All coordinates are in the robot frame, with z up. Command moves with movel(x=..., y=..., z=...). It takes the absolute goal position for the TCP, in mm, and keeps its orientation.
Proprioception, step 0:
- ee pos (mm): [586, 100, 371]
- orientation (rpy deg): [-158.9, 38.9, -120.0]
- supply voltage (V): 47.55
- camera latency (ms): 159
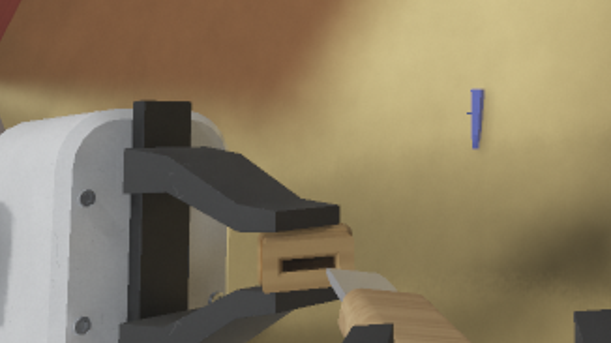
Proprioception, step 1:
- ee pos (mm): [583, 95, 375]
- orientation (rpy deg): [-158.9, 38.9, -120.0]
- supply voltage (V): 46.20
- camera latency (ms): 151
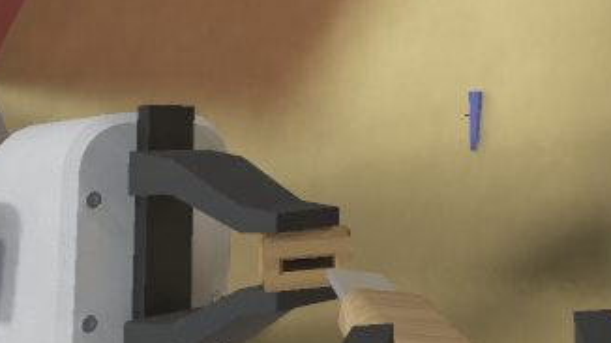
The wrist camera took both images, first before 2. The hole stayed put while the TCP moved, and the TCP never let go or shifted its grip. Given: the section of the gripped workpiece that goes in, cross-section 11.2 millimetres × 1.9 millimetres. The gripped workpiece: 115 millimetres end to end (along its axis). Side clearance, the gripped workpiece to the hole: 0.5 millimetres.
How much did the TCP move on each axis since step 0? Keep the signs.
[-3, -5, 4]

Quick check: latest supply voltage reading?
46.20 V

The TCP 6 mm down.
movel(x=583, y=95, z=369)
